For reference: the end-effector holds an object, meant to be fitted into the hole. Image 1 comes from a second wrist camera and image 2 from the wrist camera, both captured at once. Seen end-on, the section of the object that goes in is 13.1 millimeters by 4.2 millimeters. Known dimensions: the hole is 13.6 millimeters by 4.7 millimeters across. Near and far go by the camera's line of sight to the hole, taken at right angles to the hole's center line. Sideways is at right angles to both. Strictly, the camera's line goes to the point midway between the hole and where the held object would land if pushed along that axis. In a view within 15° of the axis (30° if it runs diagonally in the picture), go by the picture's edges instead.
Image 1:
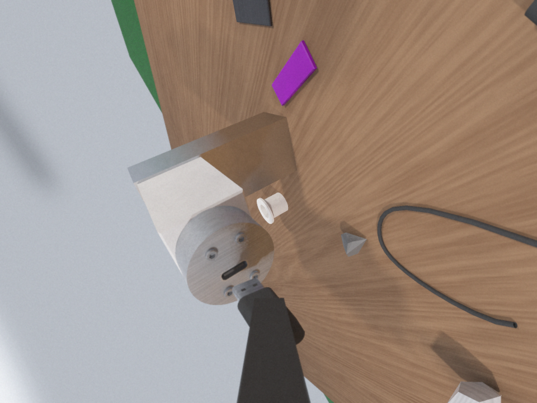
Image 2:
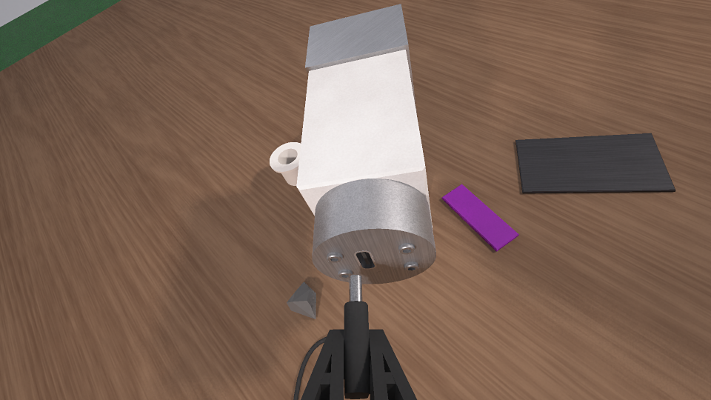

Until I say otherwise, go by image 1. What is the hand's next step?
Turn the object 15° counterclockwise, as seen from its rear end. Move the object 4.1 mm closer to the camera. Then guide it straight in.
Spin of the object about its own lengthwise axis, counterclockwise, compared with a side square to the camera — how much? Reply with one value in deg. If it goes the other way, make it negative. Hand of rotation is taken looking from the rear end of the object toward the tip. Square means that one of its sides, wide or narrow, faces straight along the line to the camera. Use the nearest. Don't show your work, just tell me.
-24
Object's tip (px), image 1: x=245, y=284
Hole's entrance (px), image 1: x=234, y=270
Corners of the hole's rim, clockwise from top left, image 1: x=220, y=274, x=245, y=259, x=248, y=266, x=223, y=281
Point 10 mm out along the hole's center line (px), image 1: x=243, y=283
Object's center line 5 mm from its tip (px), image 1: x=250, y=291
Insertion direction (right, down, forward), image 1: [-0.51, -0.37, 0.78]
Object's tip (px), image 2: x=355, y=282
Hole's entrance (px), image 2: x=365, y=260
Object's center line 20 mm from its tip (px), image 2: x=356, y=342
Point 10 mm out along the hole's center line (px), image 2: x=366, y=287
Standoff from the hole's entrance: 7.5 mm
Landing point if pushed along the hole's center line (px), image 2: x=355, y=262
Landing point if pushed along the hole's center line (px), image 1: x=238, y=275
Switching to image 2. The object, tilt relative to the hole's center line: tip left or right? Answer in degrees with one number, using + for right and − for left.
0
